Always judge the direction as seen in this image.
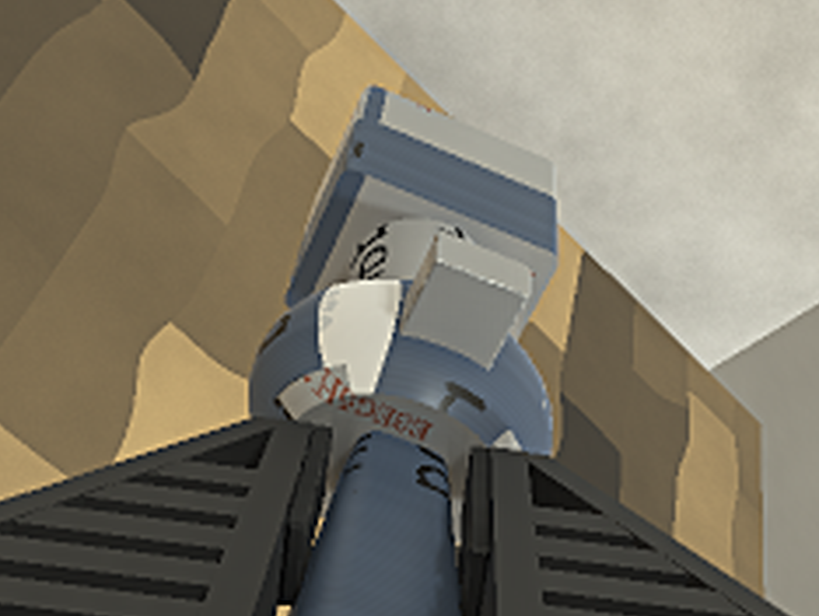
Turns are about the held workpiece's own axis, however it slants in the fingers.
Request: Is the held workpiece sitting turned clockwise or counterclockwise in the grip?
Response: clockwise

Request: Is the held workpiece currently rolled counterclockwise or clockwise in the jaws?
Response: clockwise
